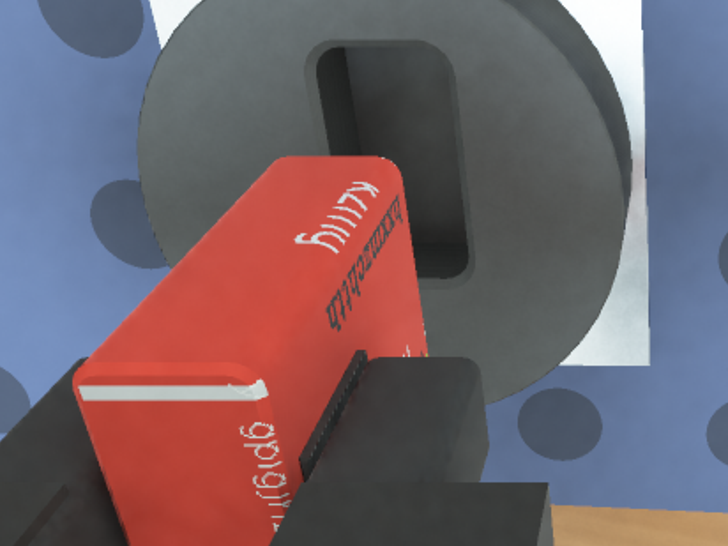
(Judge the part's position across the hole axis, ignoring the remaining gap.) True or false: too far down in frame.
True
